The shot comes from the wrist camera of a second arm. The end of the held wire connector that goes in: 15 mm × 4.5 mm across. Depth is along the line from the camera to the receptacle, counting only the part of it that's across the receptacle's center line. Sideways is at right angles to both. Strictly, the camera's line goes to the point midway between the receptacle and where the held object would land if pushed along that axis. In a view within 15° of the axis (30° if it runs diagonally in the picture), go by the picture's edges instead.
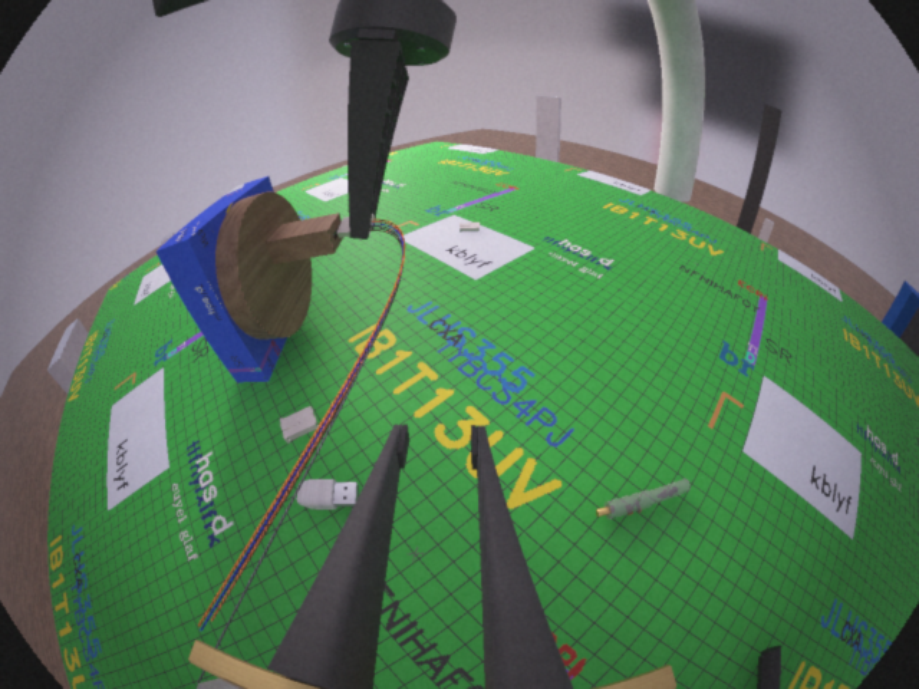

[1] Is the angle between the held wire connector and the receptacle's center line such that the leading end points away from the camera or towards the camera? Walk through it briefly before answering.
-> If it were straight, the held wire connector would be seen about 70° from end-on
It's seen about 63° from end-on
Its tail end leans 70 - 63 = 7° towards the camera, so its leading end points away from the camera
=> Away
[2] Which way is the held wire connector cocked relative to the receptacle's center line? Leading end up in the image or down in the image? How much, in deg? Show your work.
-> Leading end at (340,227)
20 mm back along its center line: (367,225)
If it were straight, that would be at (368,223)
The difference has a component of 2.1 px down in the image
At about 1.48 px/mm, that's 2.1 / 1.48 = 1.4 mm
Its tail end leans asin(1.4 / 20) = 4° that way, so its leading end points up in the image
=> 4 deg up
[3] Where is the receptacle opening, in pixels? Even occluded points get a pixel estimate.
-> (337,232)
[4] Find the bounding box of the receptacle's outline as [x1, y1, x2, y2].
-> [333, 224, 341, 241]
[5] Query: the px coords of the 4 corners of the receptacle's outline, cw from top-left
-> (339,224), (341,230), (335,241), (333,234)
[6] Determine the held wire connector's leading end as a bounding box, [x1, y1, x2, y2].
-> [336, 217, 345, 237]
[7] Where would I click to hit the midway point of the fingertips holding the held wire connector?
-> (362,234)
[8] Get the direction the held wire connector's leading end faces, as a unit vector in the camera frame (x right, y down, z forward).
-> [-0.99, -0.03, 0.10]
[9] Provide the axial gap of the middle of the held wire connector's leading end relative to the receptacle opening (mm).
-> 1.2
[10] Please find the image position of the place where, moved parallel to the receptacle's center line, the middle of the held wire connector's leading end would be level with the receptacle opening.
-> (339,227)
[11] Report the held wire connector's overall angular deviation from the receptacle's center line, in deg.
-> 8
